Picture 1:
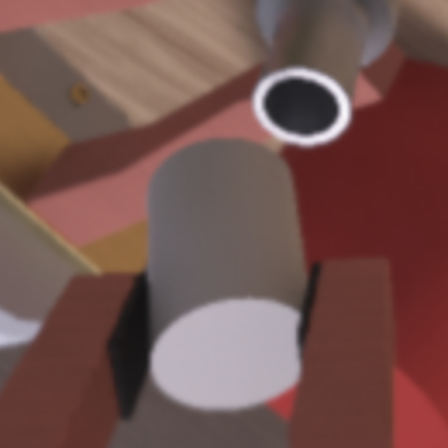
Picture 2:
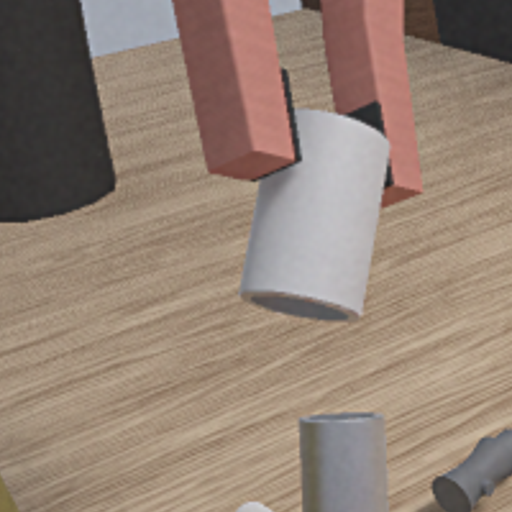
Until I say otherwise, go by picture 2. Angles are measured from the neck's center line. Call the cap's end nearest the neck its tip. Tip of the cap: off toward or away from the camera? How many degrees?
Toward, 10°
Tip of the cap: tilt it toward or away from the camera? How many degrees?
Away, 10°
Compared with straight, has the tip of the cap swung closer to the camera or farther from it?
closer
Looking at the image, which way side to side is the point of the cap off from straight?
Left
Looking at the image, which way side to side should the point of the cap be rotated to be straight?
Right
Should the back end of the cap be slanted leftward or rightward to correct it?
It should be slanted leftward.
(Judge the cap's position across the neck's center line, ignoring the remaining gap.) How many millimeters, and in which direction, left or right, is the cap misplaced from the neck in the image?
6 mm, left
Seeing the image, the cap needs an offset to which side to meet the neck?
The right
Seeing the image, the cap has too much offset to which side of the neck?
The left
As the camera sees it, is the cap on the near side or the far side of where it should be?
the near side
